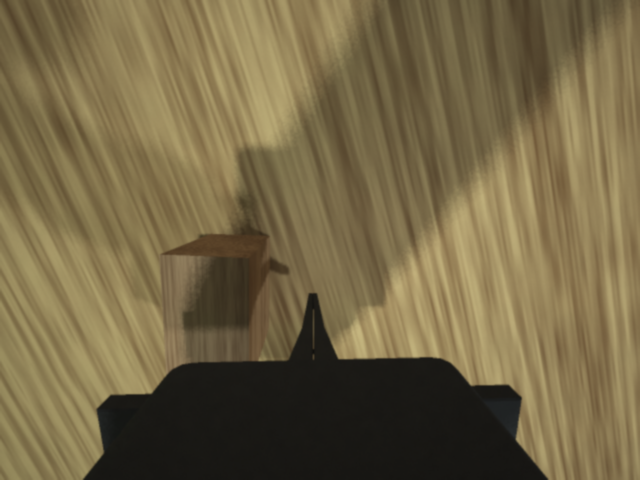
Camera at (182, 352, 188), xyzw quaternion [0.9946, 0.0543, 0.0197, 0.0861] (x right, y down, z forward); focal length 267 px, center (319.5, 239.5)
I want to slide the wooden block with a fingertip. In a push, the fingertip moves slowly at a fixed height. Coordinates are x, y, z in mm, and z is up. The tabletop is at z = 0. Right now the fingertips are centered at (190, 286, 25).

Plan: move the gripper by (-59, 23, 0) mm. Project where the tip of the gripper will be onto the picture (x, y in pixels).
(223, 252)

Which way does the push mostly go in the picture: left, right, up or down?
left

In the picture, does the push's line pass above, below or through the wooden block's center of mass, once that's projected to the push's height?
Above it

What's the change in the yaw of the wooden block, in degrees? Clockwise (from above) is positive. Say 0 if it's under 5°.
-37
